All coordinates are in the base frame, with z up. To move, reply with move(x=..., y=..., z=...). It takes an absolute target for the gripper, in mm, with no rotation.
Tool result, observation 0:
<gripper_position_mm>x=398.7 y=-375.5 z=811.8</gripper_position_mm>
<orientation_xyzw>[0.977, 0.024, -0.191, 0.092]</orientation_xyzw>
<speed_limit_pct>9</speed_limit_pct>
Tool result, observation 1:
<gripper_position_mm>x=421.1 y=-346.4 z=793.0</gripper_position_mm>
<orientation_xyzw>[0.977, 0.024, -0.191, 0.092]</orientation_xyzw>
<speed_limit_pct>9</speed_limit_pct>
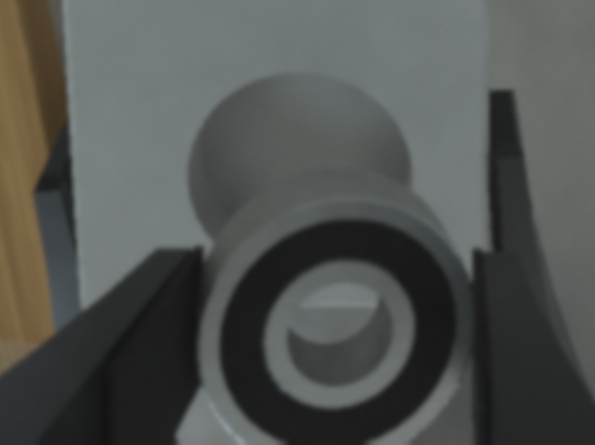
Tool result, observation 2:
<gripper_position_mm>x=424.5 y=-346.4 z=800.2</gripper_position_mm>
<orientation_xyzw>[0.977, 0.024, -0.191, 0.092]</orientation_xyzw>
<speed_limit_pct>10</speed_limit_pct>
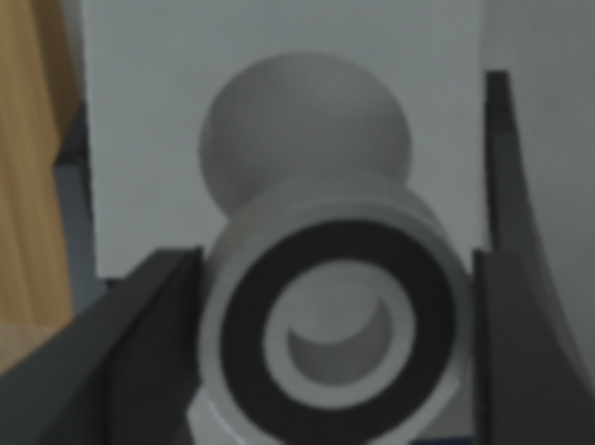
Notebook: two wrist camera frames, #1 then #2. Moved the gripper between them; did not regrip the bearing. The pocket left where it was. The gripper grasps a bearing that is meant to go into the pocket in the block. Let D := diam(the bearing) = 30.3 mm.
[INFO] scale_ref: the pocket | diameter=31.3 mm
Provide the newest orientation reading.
[0.977, 0.024, -0.191, 0.092]
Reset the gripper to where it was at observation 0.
move(x=398.7, y=-375.5, z=811.8)
